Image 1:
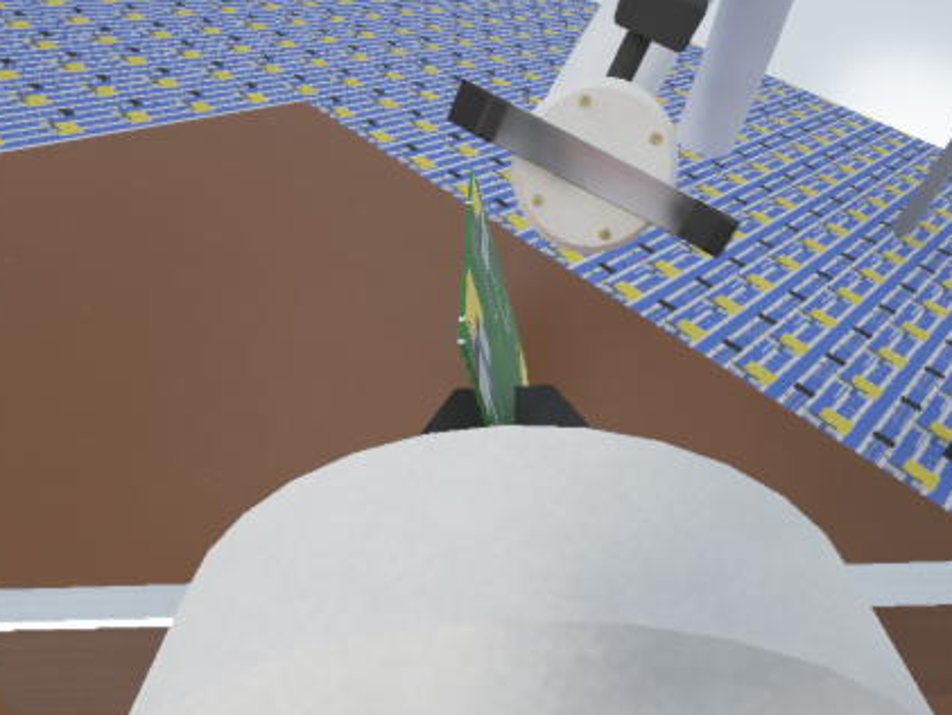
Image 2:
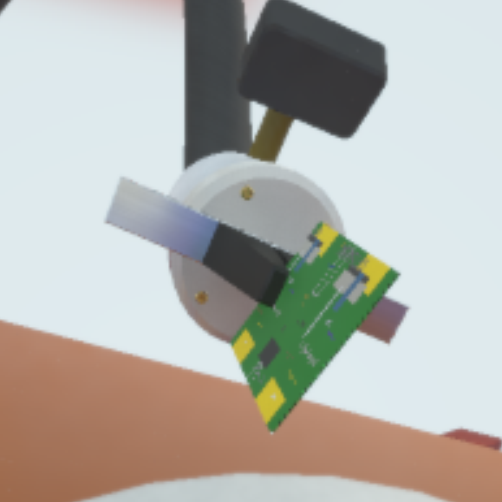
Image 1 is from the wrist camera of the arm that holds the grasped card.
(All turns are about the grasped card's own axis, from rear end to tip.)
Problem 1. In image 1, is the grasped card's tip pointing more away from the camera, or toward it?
away
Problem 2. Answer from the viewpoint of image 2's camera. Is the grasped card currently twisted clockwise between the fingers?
yes
